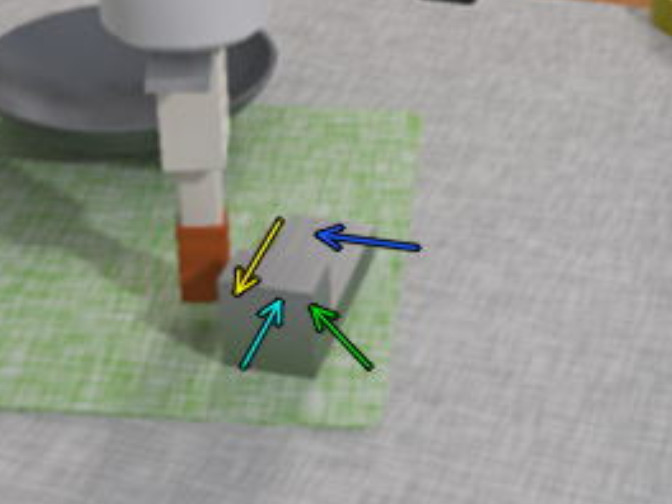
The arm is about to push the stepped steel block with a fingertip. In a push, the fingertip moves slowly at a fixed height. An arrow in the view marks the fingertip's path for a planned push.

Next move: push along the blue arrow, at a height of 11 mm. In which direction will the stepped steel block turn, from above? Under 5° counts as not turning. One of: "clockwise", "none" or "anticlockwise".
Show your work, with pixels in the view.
The push goes from (417, 247) to (319, 234).
In the view, it goes mostly left.
The center of mass is at (295, 293). Projected to the push's height, it's at (295, 299).
The push's line passes above the center of mass.
Pushing left, above the center of mass, turns it counterclockwise.
Answer: anticlockwise
